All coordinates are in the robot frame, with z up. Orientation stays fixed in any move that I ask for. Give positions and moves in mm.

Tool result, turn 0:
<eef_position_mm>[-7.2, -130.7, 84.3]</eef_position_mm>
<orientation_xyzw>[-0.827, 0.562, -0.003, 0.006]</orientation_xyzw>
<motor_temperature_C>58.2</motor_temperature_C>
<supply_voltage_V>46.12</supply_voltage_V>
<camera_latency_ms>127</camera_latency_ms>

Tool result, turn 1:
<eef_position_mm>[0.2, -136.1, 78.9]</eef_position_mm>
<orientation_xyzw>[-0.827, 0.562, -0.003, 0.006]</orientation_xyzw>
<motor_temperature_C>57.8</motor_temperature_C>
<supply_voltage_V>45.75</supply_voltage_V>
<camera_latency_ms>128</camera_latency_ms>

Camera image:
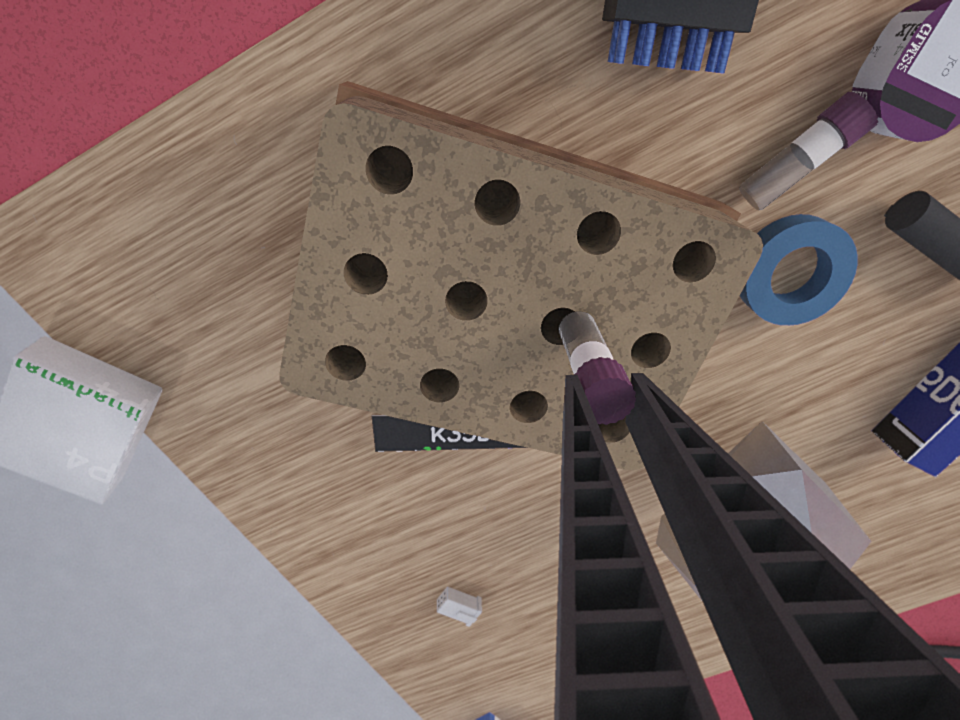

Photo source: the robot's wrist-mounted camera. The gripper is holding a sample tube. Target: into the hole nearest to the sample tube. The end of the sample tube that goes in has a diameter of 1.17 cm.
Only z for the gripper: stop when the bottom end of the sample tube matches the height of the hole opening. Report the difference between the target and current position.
[0.0, 0.0, -0.3]

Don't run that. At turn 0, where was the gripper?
[-7.2, -130.7, 84.3]

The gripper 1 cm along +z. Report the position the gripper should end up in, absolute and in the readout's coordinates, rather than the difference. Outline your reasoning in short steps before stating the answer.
Now at [0.2, -136.1, 78.9]
Move by [0.0, 0.0, 10.0]
x: 0.2 + 0.0 = 0.2
y: -136.1 + 0.0 = -136.1
z: 78.9 + 10.0 = 88.9
Final answer: [0.2, -136.1, 88.9]
